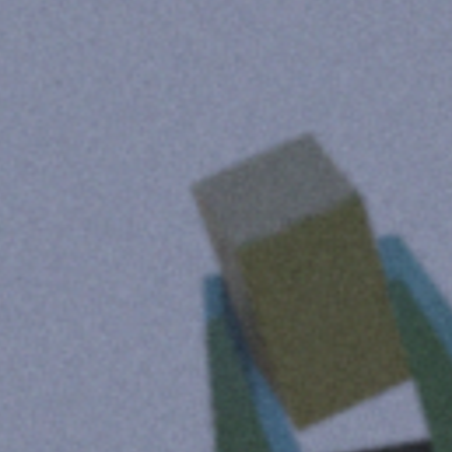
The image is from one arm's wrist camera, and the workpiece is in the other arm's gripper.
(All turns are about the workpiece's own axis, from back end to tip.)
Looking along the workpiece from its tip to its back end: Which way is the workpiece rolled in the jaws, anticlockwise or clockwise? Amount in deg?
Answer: 19.3° anticlockwise
